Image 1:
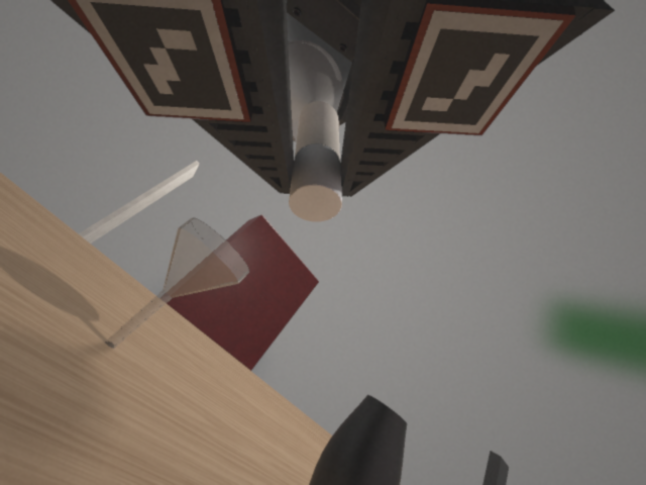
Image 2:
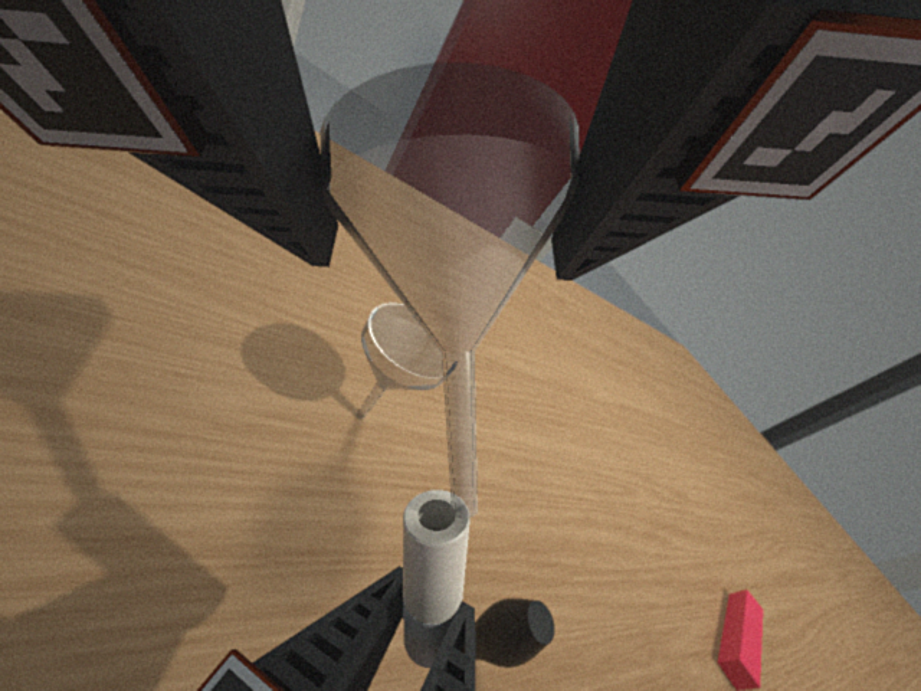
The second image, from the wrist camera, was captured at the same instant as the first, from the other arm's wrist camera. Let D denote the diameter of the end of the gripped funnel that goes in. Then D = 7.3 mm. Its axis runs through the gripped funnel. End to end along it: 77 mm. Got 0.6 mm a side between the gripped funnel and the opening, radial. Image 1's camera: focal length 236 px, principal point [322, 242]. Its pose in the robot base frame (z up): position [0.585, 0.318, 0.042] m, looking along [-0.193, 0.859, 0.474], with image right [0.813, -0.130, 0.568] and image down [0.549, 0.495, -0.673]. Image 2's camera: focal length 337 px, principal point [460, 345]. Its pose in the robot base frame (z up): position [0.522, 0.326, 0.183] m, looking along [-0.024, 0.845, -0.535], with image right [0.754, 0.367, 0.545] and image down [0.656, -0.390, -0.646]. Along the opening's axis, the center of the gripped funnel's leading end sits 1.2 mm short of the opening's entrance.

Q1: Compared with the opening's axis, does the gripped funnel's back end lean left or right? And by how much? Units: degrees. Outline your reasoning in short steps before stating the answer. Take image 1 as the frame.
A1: Tip at [332, 127]
50 mm back along its center line: [308, 102]
If it were straight, that would be at [331, 73]
The difference has a component of 23.7 px left
At about 1.87 px/mm, that's 23.7 / 1.87 = 12.7 mm
Its back end leans asin(12.7 / 50) = 15° that way, so its tip points right
Final answer: Left, 15°
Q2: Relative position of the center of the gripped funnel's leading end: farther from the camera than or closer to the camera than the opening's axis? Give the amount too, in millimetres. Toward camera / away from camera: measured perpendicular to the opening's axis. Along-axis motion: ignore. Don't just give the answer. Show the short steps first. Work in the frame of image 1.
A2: Image 1: tip at [332, 127], opening at [318, 121]
Image 2: tip at [464, 511], opening at [436, 514]
Let g be the gap along the axis, d the offset away from image 1's camera, and s the offset to the right in image 1
s ≈ 5.4 mm
In image 1 it looks -1.8 mm out along the axis: 0.48 g - 0.88 d + 0.05 s = -1.8
In image 2 it looks 0.7 mm out along the axis: 0.66 g + 0.65 d - 0.38 s = 0.7
Solving: g = 1.2 mm, d = 3.0 mm
Final answer: Farther, 3.0 mm
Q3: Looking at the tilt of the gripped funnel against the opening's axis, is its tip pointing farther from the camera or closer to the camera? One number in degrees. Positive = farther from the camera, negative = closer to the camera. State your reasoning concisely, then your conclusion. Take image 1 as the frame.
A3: Tip at [332, 127]
50 mm back along its center line: [308, 102]
If it were straight, that would be at [331, 73]
The difference has a component of 26.5 px farther from the camera
At about 2.06 px/mm, that's 26.5 / 2.06 = 12.9 mm
Its back end leans asin(12.9 / 50) = 15° that way, so its tip points closer to the camera
Final answer: -15
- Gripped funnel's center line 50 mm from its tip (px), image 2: [455, 286]
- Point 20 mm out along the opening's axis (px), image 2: [440, 440]
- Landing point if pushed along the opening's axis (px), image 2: [464, 515]
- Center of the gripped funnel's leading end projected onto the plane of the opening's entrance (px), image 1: [332, 128]
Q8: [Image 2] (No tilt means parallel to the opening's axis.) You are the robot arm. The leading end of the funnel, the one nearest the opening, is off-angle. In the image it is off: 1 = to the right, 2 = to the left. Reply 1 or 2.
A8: 1
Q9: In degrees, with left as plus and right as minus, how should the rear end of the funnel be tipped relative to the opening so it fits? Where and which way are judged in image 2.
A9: -6°
